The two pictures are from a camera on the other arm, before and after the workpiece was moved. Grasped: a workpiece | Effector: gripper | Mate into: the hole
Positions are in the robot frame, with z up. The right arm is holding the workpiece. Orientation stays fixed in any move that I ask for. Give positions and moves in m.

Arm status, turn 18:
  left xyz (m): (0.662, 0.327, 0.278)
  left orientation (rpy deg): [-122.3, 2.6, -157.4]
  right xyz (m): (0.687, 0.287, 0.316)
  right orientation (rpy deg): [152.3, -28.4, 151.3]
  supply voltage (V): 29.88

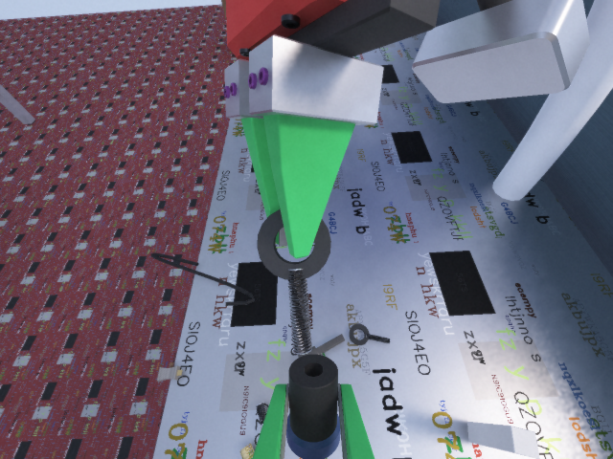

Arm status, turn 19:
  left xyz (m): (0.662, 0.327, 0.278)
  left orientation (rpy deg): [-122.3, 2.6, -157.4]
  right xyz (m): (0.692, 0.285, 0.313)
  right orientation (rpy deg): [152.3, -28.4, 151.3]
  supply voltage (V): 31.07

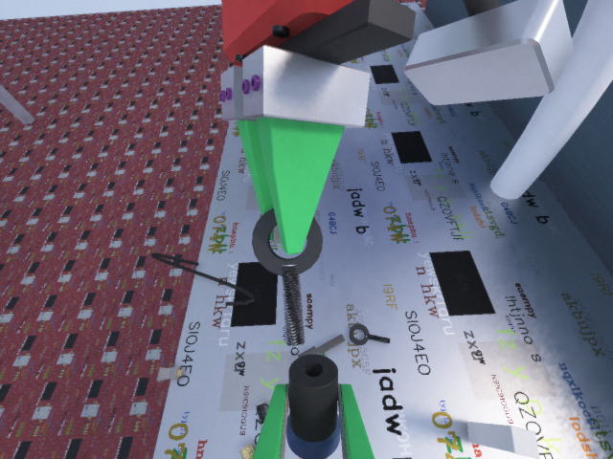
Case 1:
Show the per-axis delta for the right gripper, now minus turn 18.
(0.005, -0.002, -0.003)
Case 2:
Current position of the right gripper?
(0.692, 0.285, 0.313)
